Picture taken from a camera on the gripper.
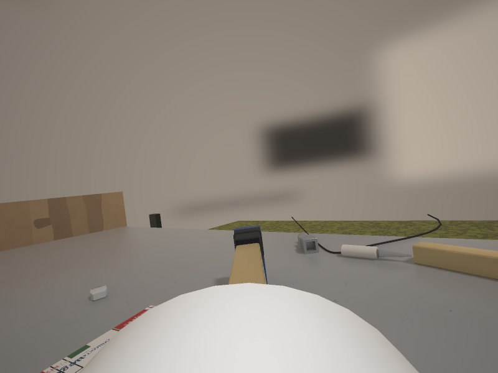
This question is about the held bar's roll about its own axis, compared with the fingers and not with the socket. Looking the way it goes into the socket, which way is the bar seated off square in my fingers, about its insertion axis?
Counterclockwise
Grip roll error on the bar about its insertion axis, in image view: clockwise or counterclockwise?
counterclockwise
